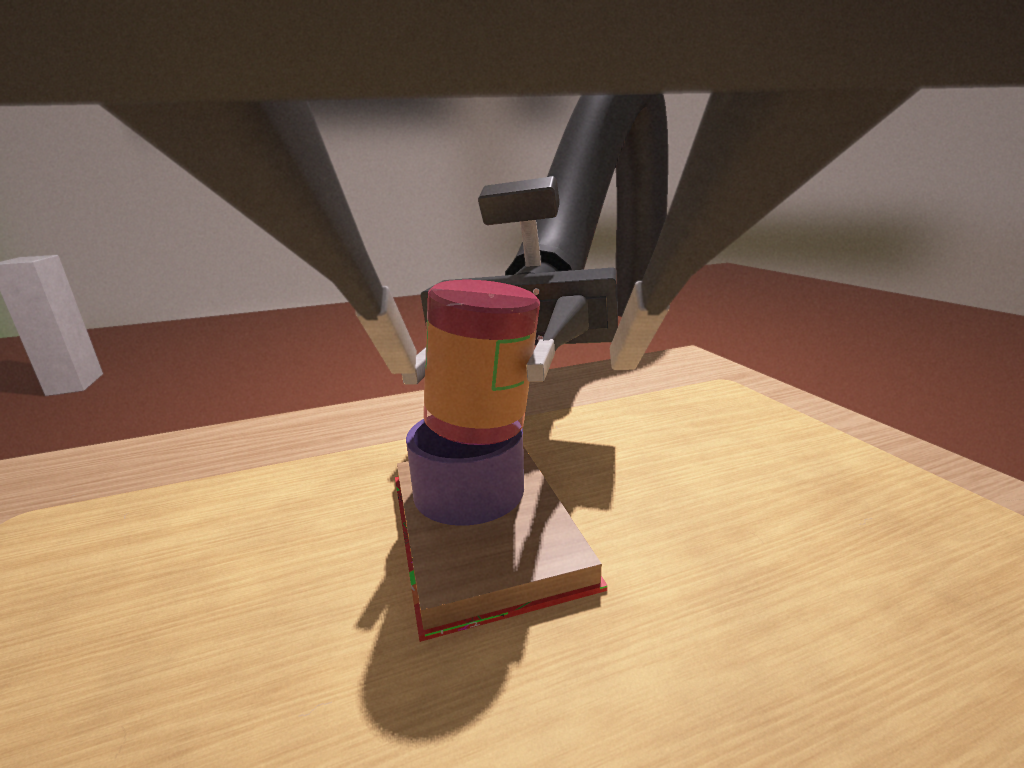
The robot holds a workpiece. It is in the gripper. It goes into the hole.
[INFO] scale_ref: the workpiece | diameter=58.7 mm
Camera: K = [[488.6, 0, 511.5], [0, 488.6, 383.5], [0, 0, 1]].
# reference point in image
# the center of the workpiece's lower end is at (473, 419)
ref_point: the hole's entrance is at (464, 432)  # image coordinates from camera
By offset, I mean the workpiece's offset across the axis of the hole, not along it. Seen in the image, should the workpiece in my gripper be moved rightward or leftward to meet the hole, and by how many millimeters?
Leftward, 5.9 mm
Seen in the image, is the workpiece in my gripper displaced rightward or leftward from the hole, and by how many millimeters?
Rightward, 5.9 mm
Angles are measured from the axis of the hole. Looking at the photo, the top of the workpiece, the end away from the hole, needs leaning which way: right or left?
left
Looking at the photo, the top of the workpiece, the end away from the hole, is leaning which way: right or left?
right
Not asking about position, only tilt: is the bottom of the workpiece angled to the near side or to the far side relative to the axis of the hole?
far side
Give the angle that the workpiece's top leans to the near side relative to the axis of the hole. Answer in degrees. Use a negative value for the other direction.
3
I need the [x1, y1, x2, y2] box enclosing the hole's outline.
[413, 410, 514, 458]
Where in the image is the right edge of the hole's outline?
(514, 428)
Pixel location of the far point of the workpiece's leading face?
(472, 398)
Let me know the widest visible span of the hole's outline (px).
101 px
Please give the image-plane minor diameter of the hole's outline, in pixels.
47 px
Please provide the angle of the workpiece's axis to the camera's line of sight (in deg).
61°
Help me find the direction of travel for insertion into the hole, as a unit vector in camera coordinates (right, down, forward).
[0.03, 0.92, 0.38]
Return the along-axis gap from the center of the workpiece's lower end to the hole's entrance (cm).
0.87 cm
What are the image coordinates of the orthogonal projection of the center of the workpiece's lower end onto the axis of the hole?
(463, 419)
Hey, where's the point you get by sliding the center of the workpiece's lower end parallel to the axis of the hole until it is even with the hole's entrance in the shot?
(474, 432)
